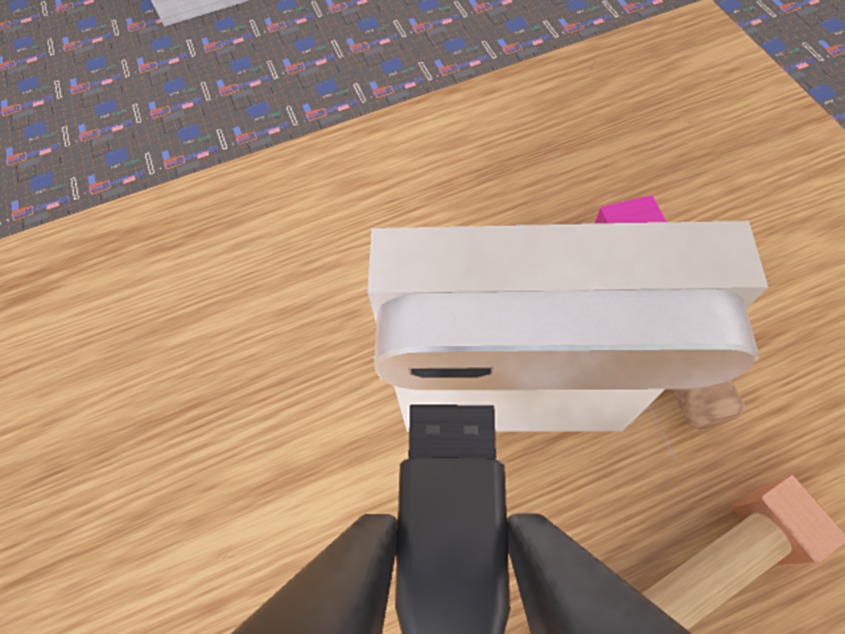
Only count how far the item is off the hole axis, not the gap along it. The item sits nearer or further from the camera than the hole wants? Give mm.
Nearer, 3.5 mm.
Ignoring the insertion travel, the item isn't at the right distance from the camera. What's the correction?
Move it farther from the camera.
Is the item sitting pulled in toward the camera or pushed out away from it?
Pulled in toward the camera, 3.5 mm.
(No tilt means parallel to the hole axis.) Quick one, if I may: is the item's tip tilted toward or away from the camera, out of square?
Toward
